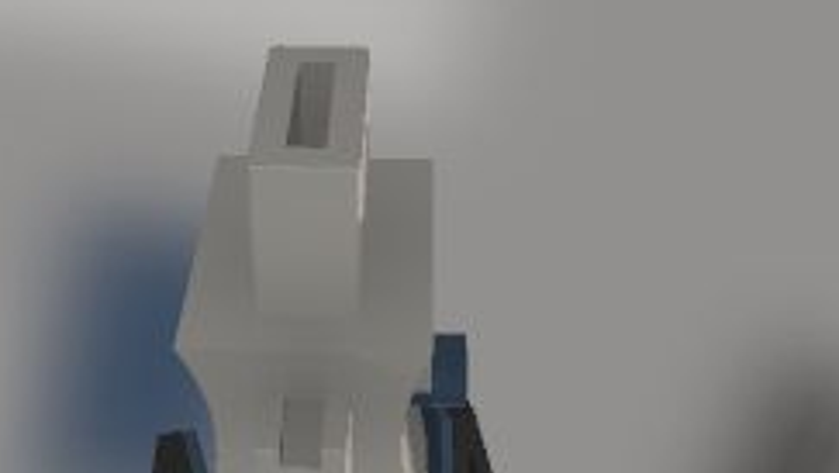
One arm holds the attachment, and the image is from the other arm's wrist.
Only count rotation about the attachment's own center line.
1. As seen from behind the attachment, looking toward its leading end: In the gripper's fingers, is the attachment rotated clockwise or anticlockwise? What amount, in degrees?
Anticlockwise, 18.8 deg

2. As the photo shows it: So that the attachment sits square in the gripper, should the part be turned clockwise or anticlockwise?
Anticlockwise

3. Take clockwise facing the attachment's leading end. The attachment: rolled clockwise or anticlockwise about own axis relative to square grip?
Clockwise

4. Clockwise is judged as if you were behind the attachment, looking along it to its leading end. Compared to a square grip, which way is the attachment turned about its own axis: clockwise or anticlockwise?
Anticlockwise
